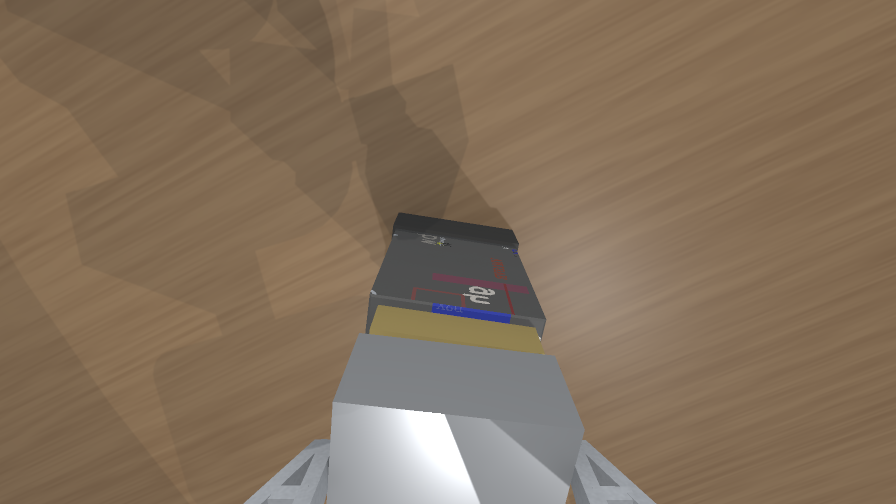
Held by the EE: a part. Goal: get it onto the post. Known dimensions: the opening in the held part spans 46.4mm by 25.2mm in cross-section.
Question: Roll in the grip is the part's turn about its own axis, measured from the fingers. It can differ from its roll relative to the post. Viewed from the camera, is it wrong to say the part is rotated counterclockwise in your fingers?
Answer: Yes
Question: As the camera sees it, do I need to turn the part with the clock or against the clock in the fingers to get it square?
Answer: against
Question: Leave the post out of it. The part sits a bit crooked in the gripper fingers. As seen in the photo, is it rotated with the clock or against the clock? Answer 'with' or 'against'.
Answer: with
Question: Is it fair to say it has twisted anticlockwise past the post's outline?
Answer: Yes
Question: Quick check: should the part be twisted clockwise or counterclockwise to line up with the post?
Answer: clockwise
